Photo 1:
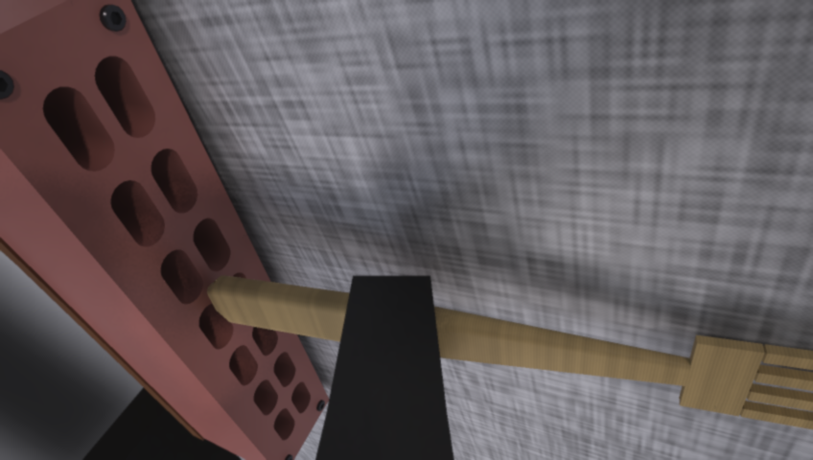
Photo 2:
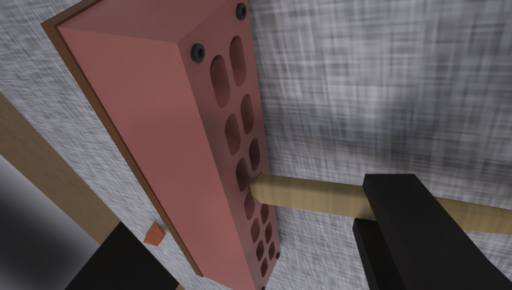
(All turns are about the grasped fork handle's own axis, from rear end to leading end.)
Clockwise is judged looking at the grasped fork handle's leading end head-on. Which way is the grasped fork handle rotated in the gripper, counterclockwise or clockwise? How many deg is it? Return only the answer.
7 degrees clockwise

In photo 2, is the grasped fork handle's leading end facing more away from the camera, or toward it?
away

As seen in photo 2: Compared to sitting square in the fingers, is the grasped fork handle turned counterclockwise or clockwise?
counterclockwise
